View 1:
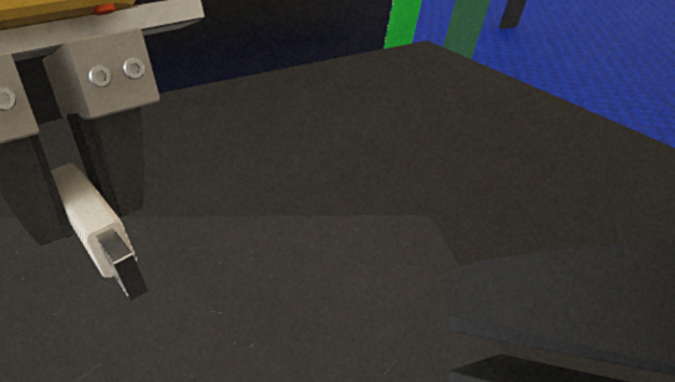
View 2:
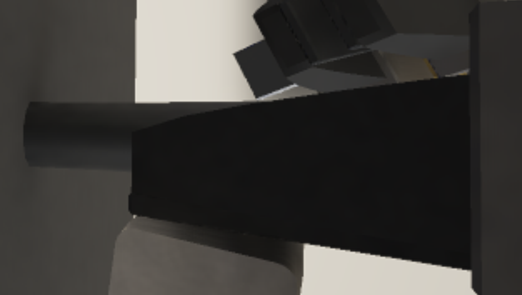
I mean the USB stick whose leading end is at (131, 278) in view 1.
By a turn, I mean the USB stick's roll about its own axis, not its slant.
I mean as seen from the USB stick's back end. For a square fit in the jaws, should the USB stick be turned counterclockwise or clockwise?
Counterclockwise
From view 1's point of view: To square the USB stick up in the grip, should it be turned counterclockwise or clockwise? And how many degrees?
Clockwise, 7°
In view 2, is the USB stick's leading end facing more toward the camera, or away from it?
Away
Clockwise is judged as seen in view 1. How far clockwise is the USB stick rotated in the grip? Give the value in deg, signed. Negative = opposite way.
-7
